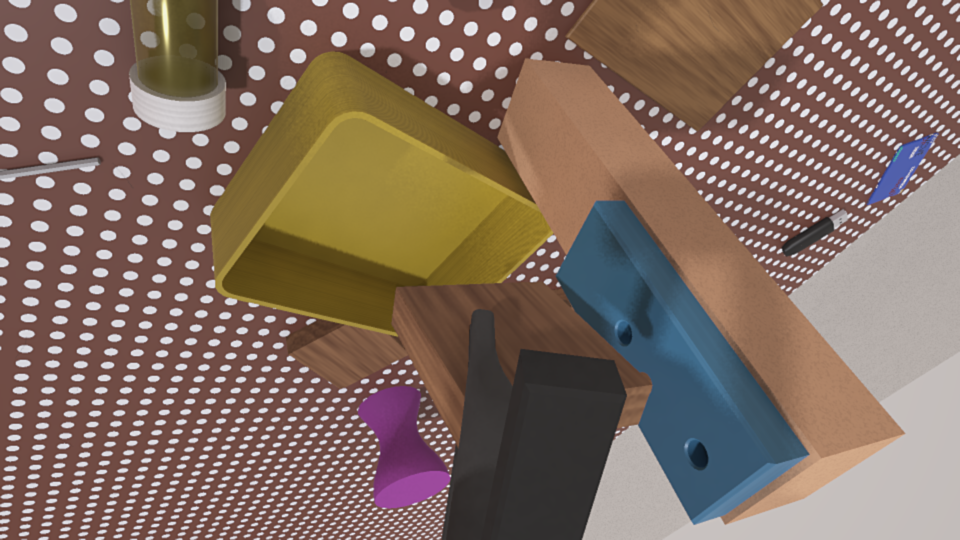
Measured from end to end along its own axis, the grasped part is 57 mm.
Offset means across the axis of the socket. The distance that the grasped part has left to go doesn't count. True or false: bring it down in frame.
True

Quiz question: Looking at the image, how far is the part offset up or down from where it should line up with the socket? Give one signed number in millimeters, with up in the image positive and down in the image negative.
+15.8 mm

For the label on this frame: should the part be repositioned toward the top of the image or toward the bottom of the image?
Bottom

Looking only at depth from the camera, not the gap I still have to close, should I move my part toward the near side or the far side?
Toward the near side.

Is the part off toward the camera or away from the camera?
away from the camera

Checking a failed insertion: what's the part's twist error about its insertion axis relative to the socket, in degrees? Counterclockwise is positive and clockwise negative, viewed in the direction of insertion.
20.5°

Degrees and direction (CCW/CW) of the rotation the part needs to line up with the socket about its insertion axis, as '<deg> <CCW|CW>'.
20.5 CW

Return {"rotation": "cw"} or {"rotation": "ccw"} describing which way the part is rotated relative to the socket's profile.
{"rotation": "ccw"}
